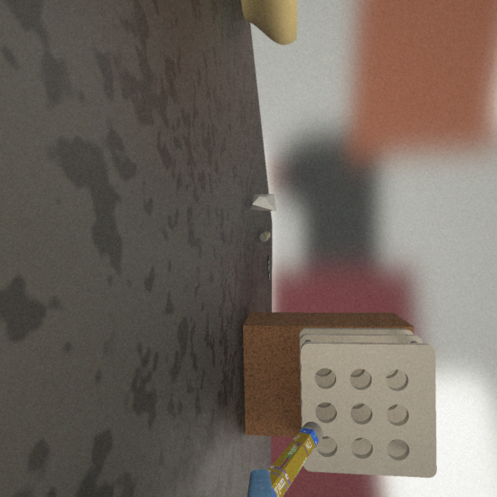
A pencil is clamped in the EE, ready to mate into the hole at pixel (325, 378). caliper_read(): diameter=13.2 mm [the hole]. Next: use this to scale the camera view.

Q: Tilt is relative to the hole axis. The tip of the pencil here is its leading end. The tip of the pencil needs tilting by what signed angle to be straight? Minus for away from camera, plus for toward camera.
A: +10°
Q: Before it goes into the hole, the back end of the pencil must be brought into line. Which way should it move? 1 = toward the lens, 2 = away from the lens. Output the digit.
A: 2
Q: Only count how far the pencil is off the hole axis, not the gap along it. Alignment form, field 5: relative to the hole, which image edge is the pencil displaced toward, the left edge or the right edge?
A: Left edge
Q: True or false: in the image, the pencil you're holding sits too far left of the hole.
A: True
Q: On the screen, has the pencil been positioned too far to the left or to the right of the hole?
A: It has been positioned too far to the left.
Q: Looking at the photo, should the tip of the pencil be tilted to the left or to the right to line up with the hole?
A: To the left.
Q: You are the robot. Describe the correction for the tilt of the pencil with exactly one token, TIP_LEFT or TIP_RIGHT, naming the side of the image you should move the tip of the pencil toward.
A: TIP_LEFT
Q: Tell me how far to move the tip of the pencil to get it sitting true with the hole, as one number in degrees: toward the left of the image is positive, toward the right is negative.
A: 18°
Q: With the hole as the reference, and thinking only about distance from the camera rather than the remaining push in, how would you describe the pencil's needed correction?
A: Closer to the camera
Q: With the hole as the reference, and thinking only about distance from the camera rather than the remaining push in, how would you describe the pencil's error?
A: Further from the camera than the target
